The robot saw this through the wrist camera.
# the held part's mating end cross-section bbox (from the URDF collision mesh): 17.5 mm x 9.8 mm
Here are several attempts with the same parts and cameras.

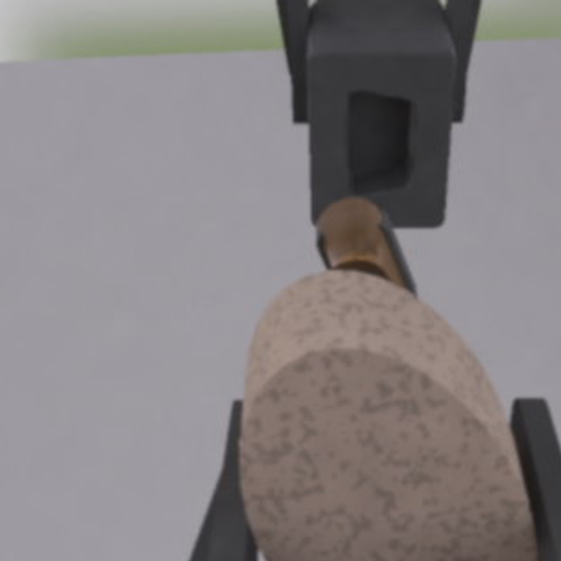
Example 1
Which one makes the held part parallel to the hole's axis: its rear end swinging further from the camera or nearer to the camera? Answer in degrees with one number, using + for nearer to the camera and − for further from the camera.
-7
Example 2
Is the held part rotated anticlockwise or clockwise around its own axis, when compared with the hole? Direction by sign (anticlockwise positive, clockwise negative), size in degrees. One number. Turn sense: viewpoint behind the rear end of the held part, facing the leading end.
22

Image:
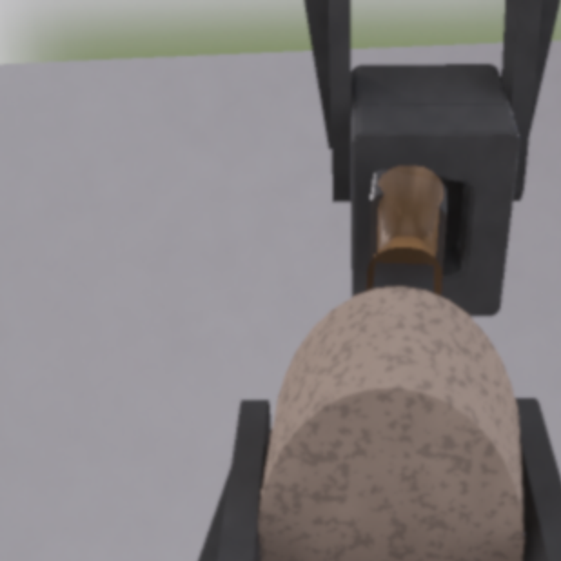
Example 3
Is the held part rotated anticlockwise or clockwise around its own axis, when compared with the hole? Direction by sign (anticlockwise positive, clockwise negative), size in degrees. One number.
0

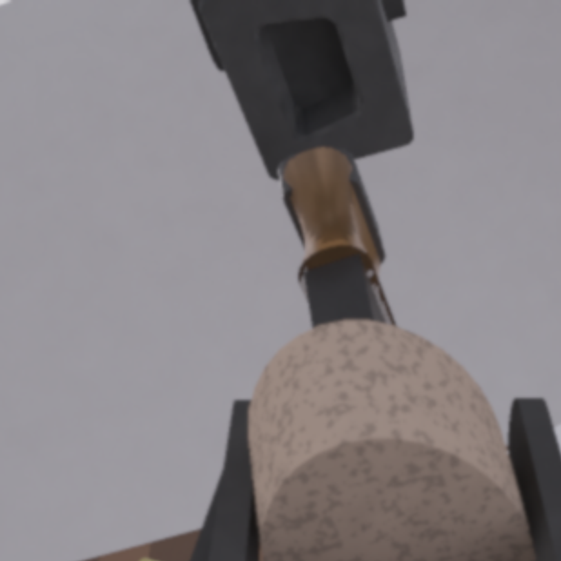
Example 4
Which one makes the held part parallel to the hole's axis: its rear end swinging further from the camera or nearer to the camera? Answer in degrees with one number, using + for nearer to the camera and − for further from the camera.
-1
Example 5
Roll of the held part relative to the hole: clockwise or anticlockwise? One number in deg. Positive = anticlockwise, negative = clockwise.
1

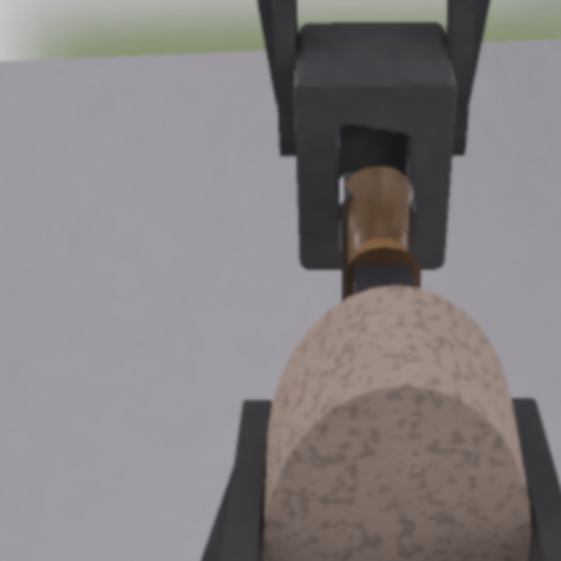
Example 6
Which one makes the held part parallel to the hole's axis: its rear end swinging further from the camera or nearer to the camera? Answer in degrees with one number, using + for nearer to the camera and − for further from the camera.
0
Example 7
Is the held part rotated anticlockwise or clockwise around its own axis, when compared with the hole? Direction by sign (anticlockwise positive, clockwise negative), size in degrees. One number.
0

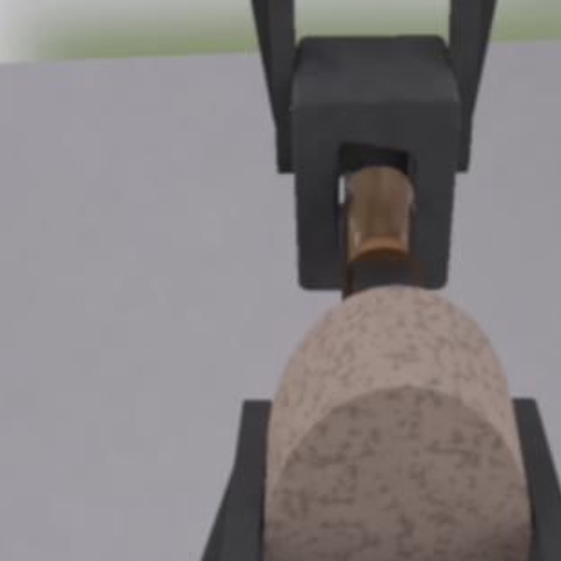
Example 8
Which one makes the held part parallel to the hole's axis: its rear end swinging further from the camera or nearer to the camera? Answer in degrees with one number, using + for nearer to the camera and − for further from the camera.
0
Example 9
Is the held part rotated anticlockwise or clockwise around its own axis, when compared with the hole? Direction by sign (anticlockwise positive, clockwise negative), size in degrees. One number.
0

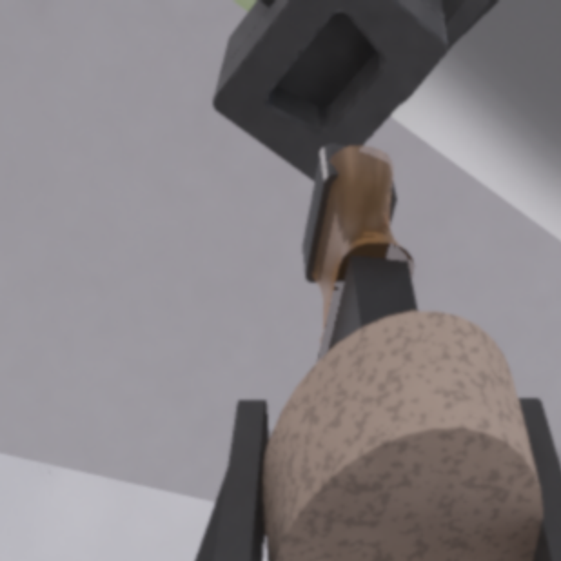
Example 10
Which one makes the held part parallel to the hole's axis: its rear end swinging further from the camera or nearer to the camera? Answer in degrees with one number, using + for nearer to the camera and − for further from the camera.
4
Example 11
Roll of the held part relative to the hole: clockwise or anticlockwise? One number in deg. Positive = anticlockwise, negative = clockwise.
29

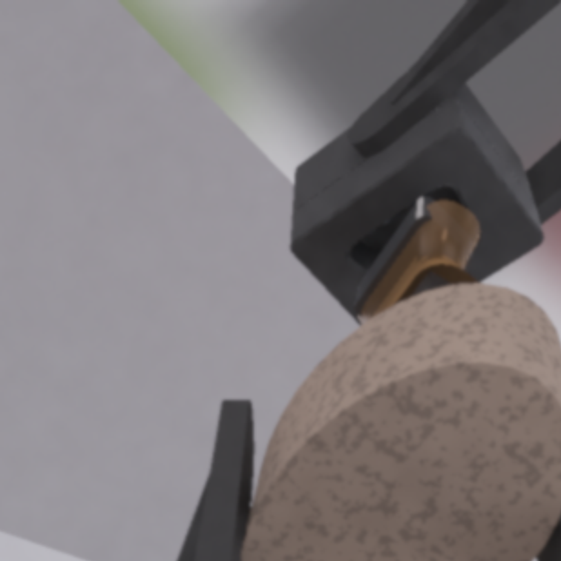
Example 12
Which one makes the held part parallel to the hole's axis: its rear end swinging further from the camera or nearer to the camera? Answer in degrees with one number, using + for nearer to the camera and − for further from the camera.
-8
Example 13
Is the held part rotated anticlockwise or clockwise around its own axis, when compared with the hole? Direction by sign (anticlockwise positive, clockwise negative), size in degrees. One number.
21

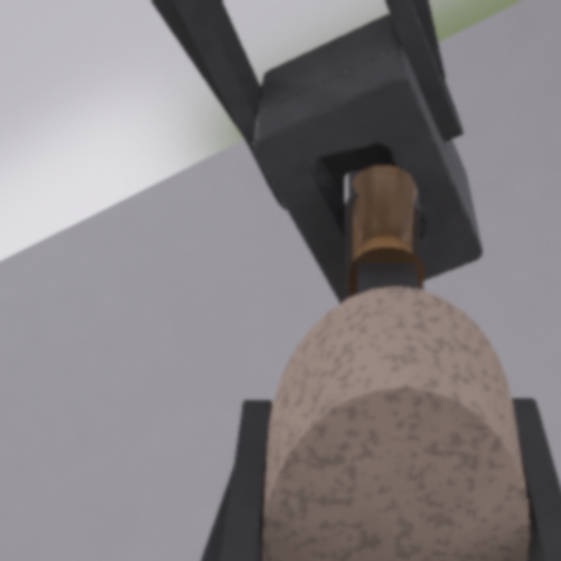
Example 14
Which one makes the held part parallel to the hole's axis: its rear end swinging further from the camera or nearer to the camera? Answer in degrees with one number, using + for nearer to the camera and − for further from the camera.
0
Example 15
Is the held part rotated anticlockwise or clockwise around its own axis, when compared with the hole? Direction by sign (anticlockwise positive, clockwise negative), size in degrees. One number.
-25
